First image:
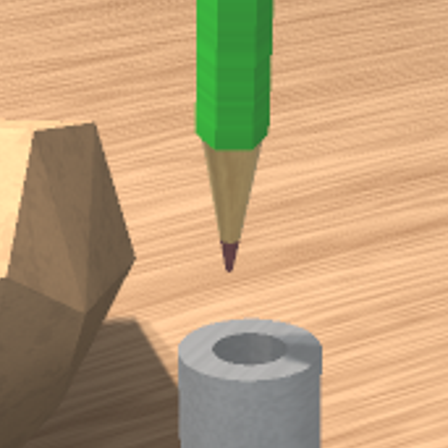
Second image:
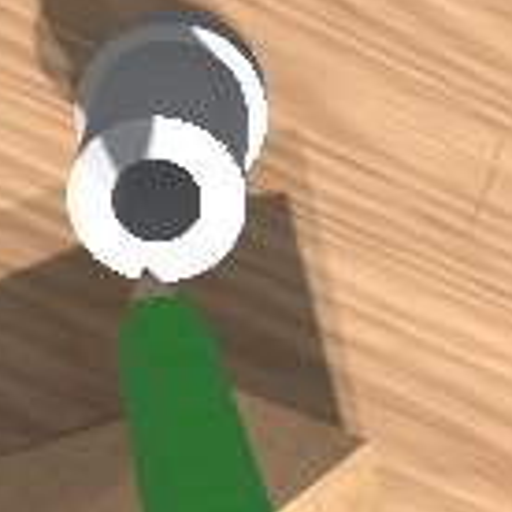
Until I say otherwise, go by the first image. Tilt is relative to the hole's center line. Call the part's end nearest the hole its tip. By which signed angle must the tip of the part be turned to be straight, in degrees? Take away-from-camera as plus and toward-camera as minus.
-11.2°
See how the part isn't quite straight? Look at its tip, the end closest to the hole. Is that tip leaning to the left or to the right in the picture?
Left
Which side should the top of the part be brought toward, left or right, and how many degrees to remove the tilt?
Left, 1.7°
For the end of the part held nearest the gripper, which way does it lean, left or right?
right
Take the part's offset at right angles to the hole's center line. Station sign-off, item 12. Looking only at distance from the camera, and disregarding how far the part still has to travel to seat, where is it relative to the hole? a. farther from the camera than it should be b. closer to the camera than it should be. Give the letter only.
a
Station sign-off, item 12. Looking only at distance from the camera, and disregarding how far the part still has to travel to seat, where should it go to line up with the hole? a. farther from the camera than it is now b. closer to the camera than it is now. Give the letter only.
b
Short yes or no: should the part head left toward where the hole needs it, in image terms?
No
